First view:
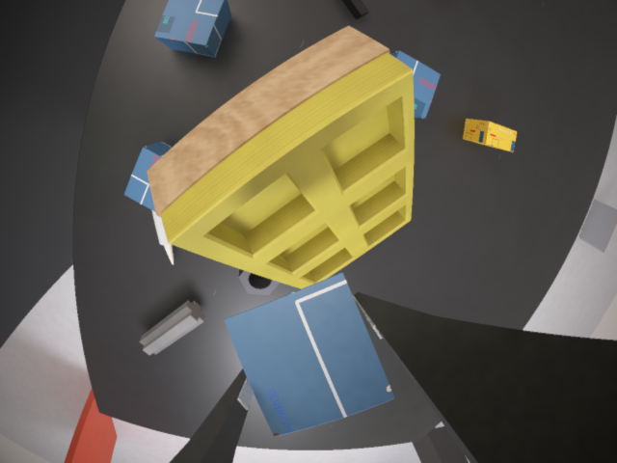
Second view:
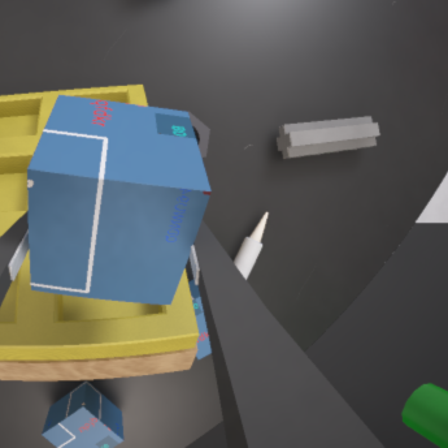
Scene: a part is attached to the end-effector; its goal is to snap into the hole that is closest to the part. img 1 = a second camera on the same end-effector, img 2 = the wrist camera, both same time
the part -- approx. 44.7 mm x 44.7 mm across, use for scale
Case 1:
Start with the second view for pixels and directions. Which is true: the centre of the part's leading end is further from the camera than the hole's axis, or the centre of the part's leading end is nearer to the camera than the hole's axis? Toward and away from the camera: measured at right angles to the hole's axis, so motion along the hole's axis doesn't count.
Nearer
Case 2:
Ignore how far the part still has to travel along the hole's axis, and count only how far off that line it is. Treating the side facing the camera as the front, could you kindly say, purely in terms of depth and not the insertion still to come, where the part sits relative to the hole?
In front of it
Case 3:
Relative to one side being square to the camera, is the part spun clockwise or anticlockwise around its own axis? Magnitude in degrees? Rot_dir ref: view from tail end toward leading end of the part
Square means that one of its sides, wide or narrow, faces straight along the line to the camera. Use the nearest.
Anticlockwise, 3°
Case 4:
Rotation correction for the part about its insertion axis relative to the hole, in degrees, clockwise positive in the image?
-6
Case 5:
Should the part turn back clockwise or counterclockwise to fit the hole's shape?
counterclockwise
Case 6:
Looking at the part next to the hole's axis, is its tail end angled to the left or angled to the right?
Right
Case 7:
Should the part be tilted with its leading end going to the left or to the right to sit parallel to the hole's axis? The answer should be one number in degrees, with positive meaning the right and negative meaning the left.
11
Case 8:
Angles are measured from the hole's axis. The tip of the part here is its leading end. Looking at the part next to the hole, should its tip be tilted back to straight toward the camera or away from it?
Its tip should be tilted back away from the camera.
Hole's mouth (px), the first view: (267, 222)
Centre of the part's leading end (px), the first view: (293, 296)
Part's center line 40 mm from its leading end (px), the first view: (329, 383)
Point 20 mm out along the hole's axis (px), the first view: (284, 252)
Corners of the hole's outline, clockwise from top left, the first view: (207, 235), (286, 175), (316, 212), (254, 256)
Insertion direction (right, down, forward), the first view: [-0.49, -0.77, 0.42]
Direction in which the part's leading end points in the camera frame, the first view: [-0.37, -0.89, 0.25]
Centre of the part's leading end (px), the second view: (104, 249)
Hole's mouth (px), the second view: (106, 272)
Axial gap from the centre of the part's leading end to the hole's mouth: 46.8 mm
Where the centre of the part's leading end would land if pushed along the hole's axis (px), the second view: (112, 305)
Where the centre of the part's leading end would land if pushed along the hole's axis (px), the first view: (248, 212)
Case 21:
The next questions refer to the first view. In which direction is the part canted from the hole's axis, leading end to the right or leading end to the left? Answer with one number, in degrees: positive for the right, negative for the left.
8
